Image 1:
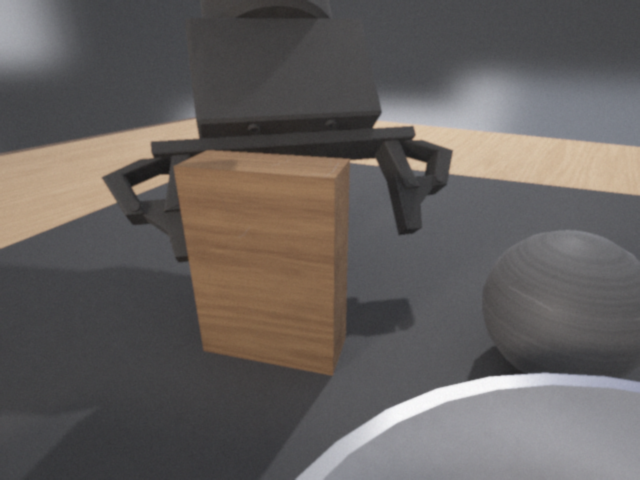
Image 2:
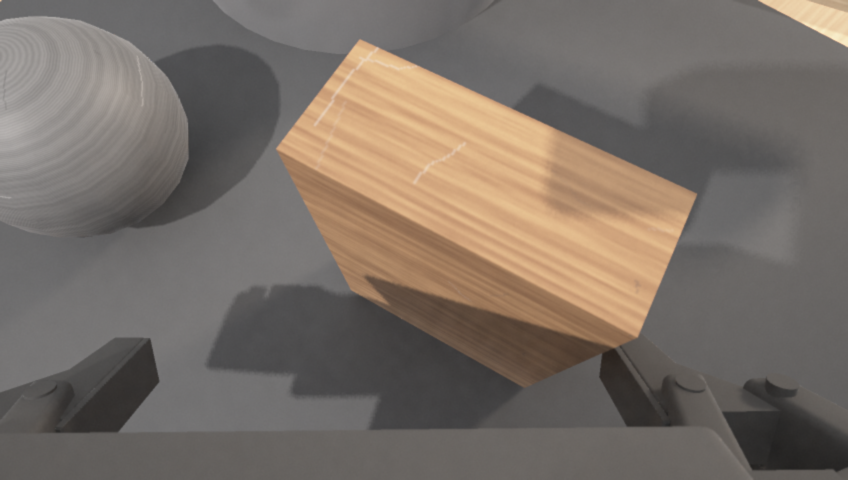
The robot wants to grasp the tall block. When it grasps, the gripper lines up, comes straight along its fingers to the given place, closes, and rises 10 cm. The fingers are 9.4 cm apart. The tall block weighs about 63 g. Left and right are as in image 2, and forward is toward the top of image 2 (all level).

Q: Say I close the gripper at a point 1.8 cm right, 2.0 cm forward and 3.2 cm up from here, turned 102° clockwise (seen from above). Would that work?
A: Yes.
